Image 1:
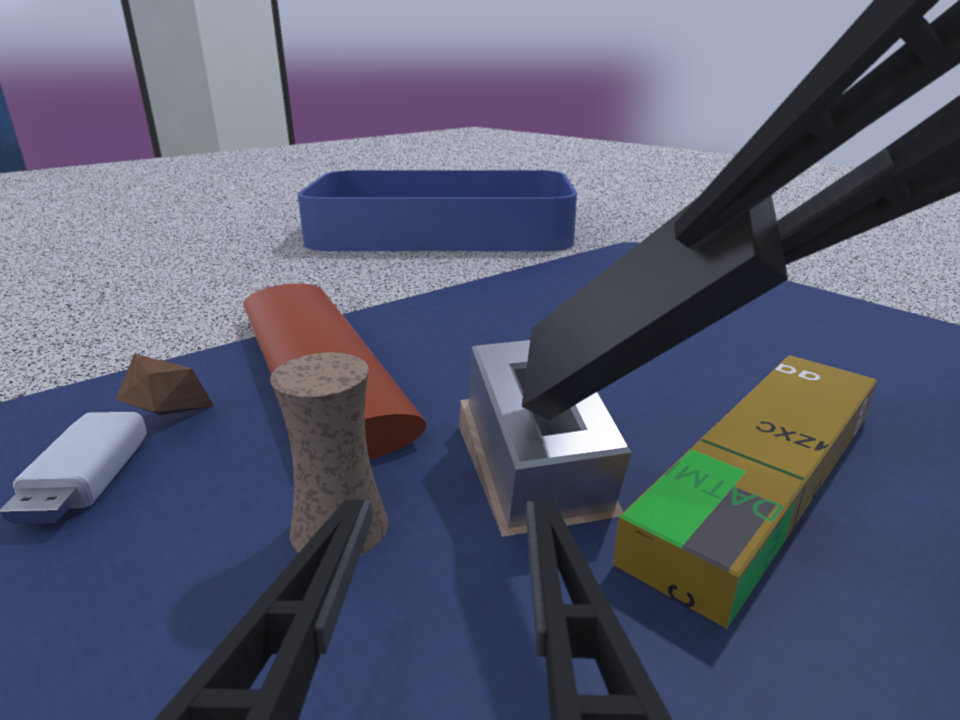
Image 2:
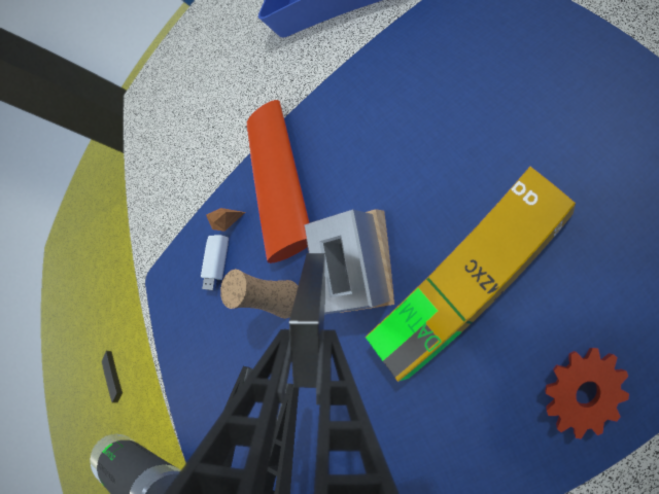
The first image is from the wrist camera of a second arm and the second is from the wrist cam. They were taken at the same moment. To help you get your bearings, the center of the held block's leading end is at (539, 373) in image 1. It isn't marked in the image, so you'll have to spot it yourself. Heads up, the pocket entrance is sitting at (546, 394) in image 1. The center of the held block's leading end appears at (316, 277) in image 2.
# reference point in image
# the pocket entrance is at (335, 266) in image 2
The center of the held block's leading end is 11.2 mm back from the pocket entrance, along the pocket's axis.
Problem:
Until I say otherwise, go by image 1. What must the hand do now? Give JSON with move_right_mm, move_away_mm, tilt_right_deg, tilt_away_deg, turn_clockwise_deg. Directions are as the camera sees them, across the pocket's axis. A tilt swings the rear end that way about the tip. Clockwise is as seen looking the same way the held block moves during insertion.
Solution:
{"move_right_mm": 2.5, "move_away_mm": 5.1, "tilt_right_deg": -32, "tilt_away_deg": 13, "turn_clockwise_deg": -17}
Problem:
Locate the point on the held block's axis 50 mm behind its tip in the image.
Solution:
(703, 259)
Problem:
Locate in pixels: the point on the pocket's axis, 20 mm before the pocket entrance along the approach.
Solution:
(556, 333)
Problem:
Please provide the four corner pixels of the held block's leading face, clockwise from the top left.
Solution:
(531, 328), (556, 342), (548, 420), (520, 407)
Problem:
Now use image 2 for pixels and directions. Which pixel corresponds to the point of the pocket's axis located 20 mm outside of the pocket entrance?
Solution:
(311, 268)
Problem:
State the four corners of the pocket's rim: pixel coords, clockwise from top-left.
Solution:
(321, 243), (339, 238), (349, 291), (331, 294)
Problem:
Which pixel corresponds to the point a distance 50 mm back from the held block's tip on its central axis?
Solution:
(308, 334)
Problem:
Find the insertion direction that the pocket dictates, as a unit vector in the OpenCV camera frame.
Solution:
[0.54, 0.00, 0.84]
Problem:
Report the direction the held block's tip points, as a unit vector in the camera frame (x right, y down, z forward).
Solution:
[0.03, -0.30, 0.96]
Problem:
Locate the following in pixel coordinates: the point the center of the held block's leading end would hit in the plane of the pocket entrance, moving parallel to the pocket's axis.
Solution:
(329, 275)
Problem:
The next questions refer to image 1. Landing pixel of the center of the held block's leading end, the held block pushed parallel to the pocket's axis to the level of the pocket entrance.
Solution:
(534, 406)
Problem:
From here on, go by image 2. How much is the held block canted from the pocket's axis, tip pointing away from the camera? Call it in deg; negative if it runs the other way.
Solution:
29
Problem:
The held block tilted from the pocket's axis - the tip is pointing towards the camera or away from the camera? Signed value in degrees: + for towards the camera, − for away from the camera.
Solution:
-29
